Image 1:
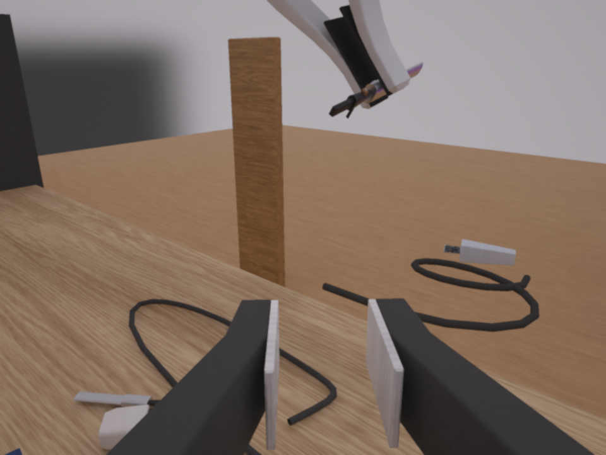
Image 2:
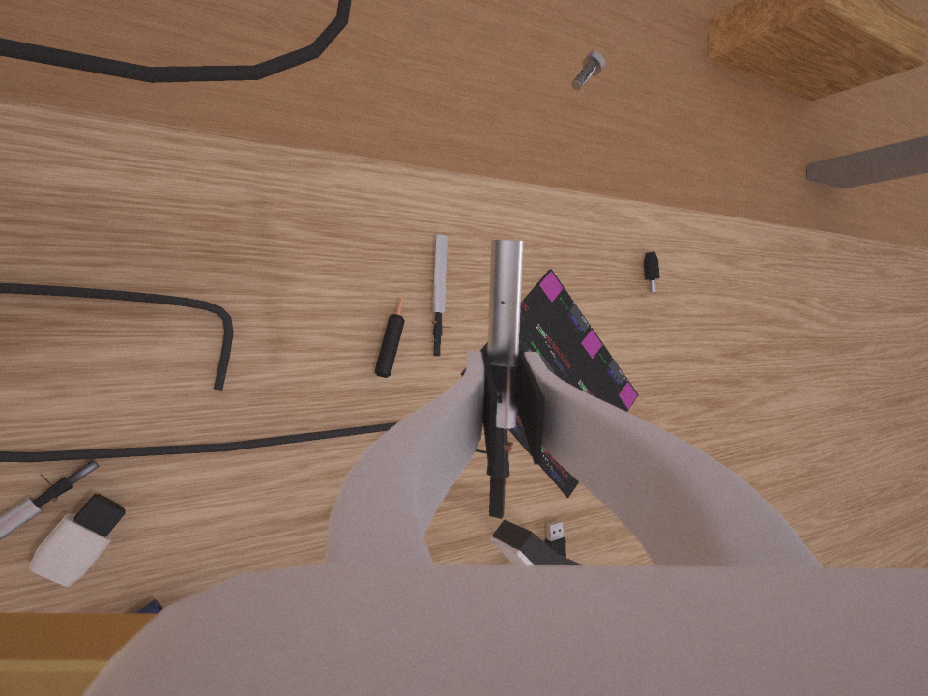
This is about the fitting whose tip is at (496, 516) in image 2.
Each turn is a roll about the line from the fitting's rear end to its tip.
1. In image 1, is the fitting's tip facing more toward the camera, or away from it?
toward
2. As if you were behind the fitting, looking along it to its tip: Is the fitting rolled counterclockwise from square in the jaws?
no
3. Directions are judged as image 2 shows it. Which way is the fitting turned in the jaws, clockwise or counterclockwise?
clockwise
